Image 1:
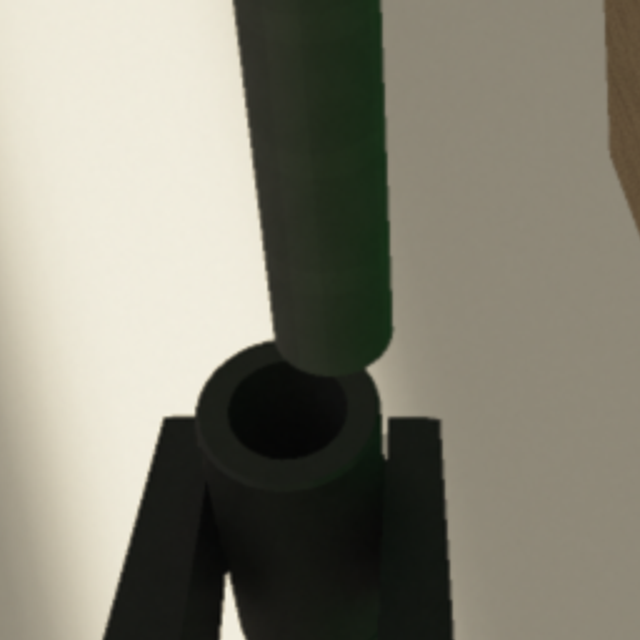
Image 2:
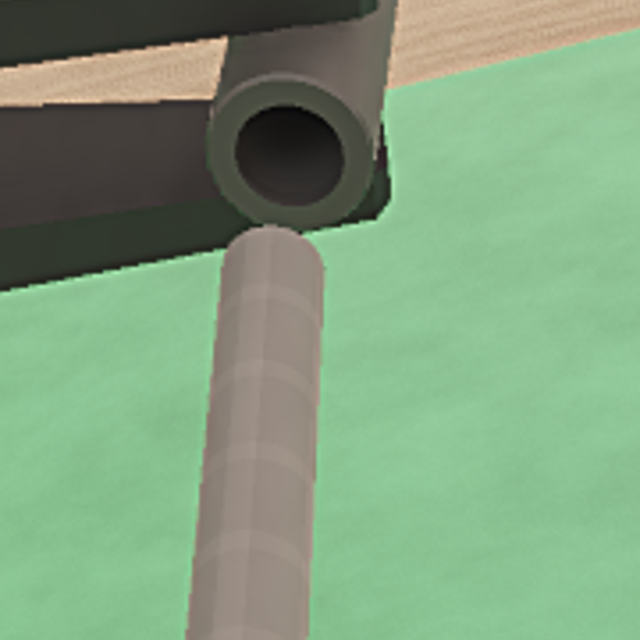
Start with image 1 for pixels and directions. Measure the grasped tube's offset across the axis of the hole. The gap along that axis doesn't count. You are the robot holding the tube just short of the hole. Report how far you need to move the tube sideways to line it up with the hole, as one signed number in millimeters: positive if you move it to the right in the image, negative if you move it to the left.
-4.3 mm
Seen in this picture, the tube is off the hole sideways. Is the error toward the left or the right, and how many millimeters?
Toward the right, 4.3 mm
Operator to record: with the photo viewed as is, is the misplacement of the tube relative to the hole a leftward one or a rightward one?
Rightward
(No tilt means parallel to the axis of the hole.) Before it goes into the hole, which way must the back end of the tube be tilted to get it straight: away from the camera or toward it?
The back end must be tilted 3° toward the camera.
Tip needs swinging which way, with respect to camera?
Away from the camera.
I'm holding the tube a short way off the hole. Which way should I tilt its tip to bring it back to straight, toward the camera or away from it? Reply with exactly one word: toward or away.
away
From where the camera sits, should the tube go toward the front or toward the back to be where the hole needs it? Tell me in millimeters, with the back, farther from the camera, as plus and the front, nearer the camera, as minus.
+1.4 mm
